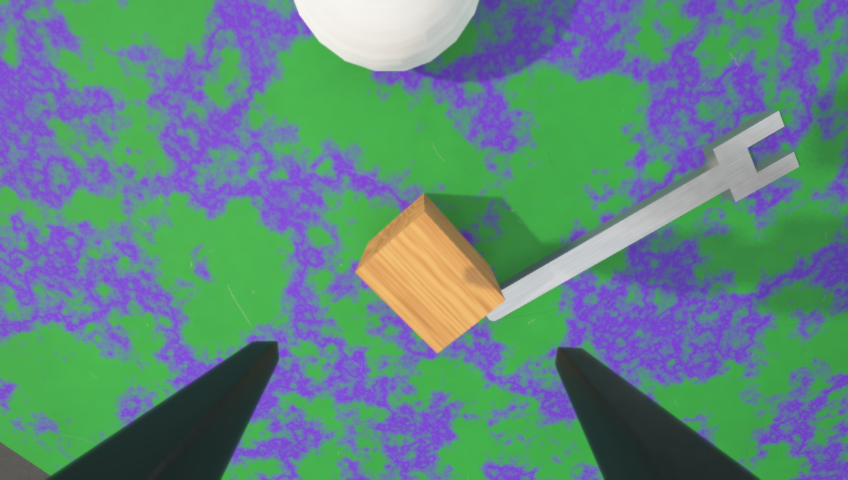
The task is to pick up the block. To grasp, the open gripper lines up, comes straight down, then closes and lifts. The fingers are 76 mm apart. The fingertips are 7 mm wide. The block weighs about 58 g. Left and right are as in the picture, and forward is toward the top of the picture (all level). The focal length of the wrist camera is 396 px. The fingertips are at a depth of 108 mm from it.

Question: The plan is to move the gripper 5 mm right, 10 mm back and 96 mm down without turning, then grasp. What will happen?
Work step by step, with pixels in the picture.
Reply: Open fingertips: (355, 263) and (503, 267)
Their height above the table: 14 mm
Way in: clear.
The fingers overlap it by 30 mm from their tips.
Width at the pads: 65 mm
Once gripped, the pads press on it about 10° from head-on.
Weight: about 58 g
Center of mass: (430, 268), 2 mm horizontally from the middle of where it's gripped
The pads can hold that.
Answer: It's held firmly, and lifts cleanly.

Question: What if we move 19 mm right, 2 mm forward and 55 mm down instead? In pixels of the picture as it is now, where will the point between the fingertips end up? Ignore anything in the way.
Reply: (466, 272)

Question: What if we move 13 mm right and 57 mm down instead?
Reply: (452, 275)

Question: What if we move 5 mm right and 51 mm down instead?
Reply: (432, 280)

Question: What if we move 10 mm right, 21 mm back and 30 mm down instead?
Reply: (446, 358)
